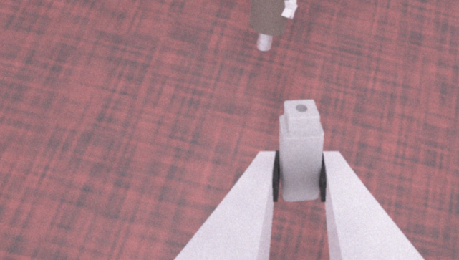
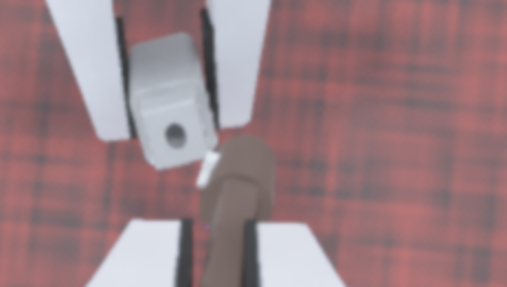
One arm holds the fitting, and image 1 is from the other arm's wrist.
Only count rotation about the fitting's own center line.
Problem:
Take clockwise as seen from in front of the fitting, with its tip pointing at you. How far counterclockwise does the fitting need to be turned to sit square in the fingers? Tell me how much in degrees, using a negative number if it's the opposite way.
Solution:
-15
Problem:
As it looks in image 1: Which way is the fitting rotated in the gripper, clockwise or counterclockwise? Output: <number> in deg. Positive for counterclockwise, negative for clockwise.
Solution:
-15
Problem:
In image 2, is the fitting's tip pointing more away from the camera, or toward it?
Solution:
away
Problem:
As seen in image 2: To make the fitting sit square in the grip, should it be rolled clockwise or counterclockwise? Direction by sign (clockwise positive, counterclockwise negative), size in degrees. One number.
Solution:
-15
